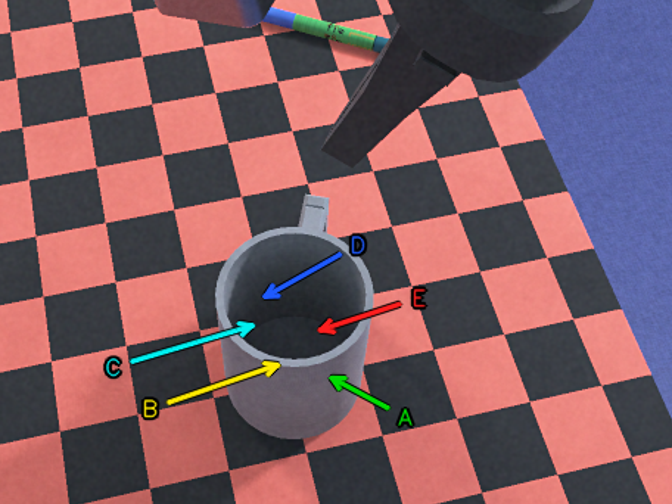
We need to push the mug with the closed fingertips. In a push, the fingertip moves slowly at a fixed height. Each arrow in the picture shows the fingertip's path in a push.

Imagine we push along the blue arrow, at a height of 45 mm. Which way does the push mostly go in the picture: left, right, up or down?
left

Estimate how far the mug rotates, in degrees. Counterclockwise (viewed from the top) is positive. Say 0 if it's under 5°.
21
